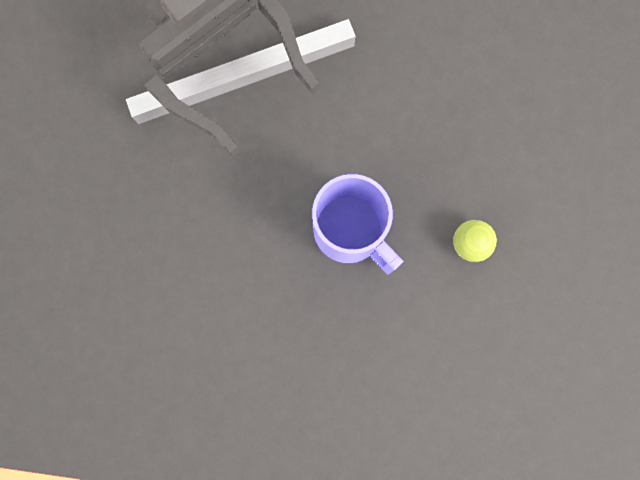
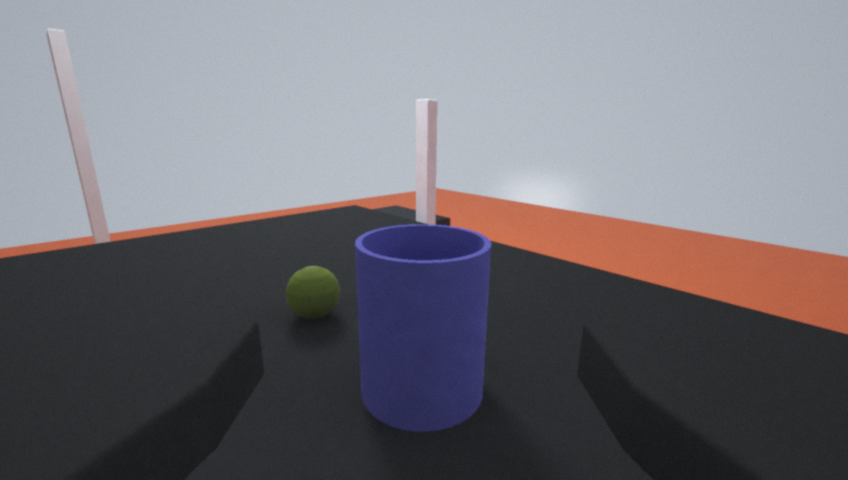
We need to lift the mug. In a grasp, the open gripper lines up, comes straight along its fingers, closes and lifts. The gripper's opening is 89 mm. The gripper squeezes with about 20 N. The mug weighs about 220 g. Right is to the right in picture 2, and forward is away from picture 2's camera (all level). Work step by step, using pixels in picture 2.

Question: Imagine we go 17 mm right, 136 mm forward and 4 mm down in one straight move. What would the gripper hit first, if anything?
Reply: Path of the gripper's tip: (421, 350) to (450, 235)
Height above the table: 97 mm to 92 mm
After 100 mm, a finger hits the mug at (359, 248).
Answer: The mug
